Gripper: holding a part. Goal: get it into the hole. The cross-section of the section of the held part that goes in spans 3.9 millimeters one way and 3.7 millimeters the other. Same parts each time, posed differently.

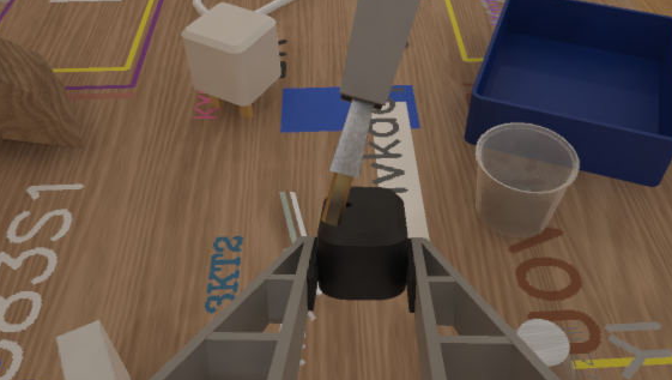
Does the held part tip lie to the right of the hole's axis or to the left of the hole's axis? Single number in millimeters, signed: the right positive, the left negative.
-3.0

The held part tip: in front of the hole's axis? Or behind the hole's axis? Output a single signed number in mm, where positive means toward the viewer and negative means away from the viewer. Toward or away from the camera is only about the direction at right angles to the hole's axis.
31.0

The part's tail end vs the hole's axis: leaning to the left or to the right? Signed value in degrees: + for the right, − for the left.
15

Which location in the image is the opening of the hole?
[344, 204]

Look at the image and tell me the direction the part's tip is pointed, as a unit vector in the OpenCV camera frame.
[-0.26, 0.97, 0.03]

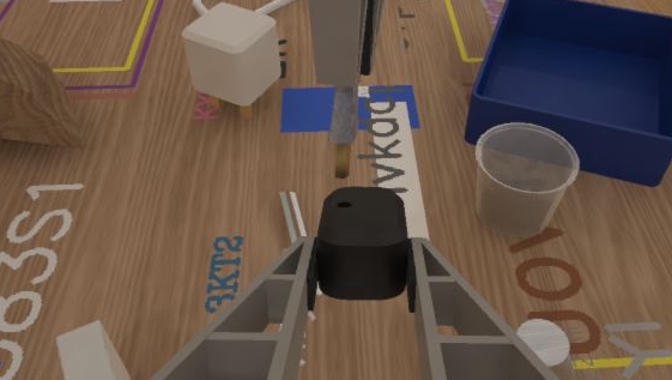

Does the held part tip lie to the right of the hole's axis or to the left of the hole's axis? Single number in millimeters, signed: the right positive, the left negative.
-0.9

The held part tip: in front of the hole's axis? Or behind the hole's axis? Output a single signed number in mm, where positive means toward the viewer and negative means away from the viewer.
-0.7

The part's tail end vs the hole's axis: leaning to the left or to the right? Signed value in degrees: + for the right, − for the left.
4

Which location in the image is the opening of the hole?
[344, 204]

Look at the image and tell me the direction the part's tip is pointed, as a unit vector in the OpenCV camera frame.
[-0.08, 0.94, 0.34]
